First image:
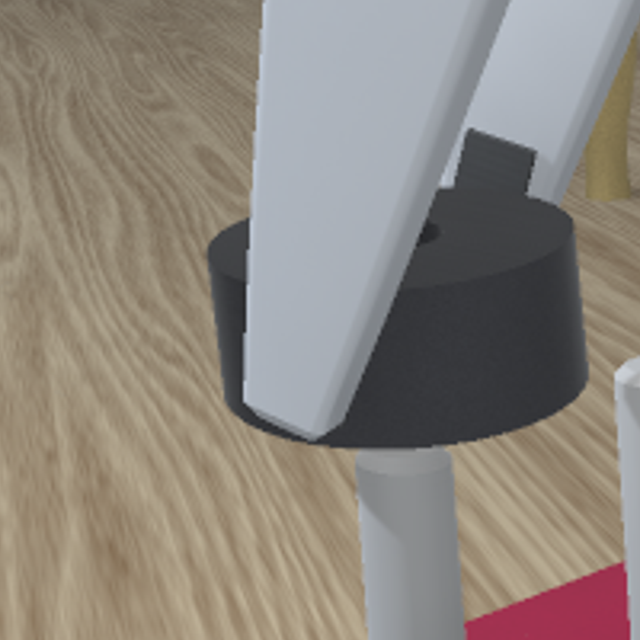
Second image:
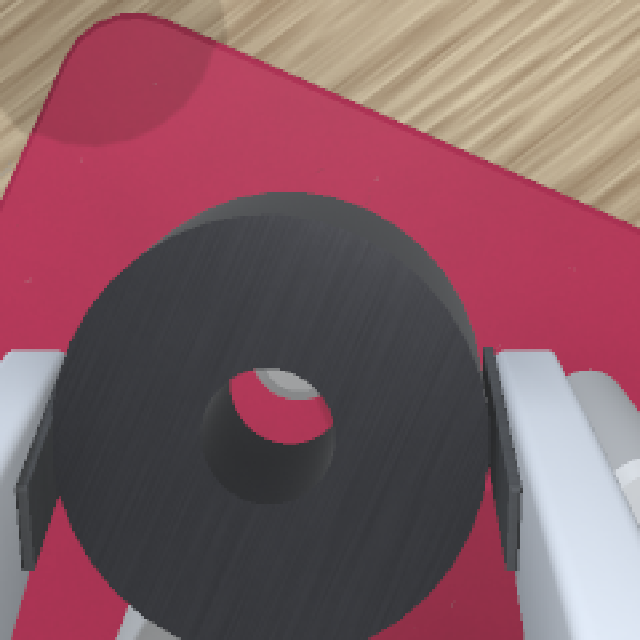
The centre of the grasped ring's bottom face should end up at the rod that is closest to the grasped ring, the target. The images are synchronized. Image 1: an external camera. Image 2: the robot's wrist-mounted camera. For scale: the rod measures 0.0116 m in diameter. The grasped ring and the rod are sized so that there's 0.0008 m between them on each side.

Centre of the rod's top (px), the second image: (298, 354)
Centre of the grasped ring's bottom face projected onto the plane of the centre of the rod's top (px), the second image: (291, 363)
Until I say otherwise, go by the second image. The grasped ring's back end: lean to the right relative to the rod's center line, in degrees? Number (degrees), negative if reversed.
-3.8
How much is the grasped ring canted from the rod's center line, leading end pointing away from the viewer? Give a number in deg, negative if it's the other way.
0.0
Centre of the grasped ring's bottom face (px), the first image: (402, 380)
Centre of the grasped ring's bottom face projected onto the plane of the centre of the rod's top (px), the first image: (407, 449)
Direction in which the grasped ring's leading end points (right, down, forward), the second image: [0.07, 0.02, 1.00]
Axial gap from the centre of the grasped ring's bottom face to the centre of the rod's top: 8 mm
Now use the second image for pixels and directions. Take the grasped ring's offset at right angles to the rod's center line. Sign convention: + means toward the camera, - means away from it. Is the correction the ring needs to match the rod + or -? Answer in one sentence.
The correction is +.
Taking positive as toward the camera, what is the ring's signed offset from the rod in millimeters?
-1 mm
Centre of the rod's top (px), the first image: (402, 446)
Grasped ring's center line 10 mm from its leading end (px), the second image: (277, 411)
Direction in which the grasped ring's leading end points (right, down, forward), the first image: [0.13, 0.98, 0.12]
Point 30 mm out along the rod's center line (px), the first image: (384, 200)
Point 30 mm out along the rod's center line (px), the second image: (286, 440)
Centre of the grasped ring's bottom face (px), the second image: (288, 384)
